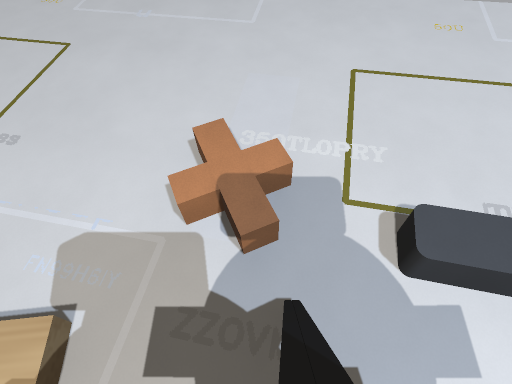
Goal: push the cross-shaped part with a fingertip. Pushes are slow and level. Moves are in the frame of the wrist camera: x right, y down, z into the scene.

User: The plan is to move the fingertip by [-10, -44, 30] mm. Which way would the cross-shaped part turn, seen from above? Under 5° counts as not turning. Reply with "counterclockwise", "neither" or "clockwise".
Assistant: counterclockwise
